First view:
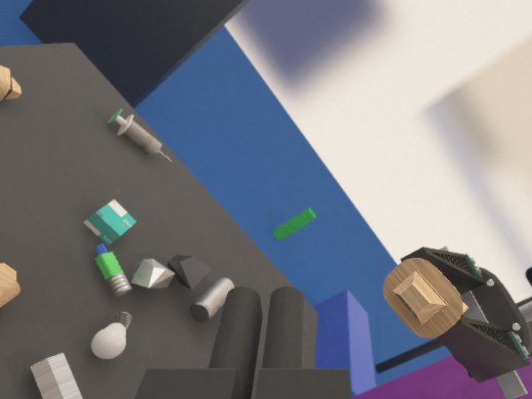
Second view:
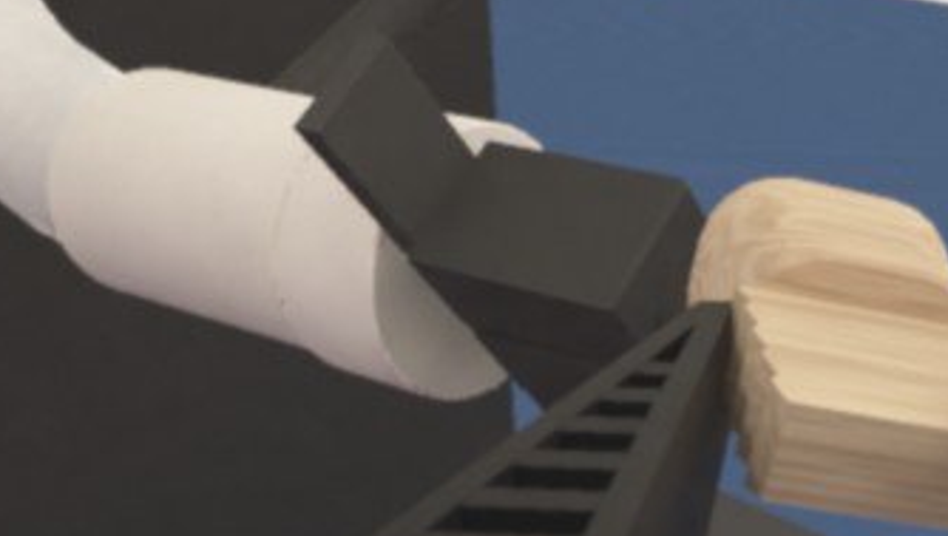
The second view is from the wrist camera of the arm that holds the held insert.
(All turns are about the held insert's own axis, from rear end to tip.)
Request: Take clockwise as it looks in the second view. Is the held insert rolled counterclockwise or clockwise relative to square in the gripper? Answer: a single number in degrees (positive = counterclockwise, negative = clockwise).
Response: -14
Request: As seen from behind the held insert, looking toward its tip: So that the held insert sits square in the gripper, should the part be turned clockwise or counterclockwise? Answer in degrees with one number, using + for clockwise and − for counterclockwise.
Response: -14
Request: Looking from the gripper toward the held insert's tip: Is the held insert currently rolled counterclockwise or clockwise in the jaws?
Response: Clockwise
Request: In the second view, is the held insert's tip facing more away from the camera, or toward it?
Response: Away
